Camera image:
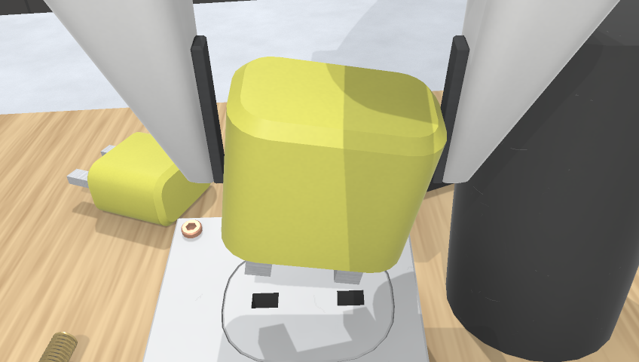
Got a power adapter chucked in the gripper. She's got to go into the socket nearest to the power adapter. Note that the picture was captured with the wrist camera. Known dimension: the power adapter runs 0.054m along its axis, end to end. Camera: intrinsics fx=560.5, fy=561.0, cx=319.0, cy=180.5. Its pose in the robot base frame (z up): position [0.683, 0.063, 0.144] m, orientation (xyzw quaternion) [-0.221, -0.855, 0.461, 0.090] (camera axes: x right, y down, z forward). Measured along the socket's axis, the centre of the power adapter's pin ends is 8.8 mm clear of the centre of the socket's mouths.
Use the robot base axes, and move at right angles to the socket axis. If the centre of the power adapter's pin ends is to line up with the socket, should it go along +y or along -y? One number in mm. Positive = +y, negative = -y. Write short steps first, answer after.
Move right ≈ 0.6 mm, along [-0.93, 0.37, 0.02]
Move farther from the camera ≈ -1.4 mm, along [-0.36, -0.92, 0.17]
y: 0.6 × 0.37 + -1.4 × -0.92 = 1.5 mm
=> 1.5
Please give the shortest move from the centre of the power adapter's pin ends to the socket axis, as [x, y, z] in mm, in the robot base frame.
[-0.1, 1.5, -0.2]
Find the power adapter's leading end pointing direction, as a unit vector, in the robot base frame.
[0.10, -0.24, -0.97]
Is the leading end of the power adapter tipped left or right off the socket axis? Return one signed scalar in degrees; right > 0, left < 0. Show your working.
Leading end at (302, 274)
50 mm back along its center line: (336, 114)
If it were straight, that would be at (283, 111)
The difference has a component of 52.7 px right
At about 5.36 px/mm, that's 52.7 / 5.36 = 9.8 mm
Its rear end leans asin(9.8 / 50) = 11° that way, so its leading end points left
=> -11
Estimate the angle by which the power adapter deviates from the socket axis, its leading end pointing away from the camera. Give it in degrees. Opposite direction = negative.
1
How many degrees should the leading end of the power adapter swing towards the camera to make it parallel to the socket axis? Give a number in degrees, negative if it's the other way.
1
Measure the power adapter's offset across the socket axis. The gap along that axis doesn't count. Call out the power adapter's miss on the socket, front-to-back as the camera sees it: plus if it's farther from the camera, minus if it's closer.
+1.4 mm
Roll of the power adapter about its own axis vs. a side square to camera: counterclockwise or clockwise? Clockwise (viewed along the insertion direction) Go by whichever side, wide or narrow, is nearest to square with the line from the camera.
Counterclockwise
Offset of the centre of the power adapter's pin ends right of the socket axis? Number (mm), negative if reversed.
-0.6
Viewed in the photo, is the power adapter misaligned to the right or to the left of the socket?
Left
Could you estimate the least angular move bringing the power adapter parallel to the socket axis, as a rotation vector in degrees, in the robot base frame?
[5, 10, -2]
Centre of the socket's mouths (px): (307, 299)
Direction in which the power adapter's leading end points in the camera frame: [-0.15, 0.71, 0.69]
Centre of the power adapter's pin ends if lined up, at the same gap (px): (305, 278)
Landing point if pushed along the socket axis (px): (304, 294)
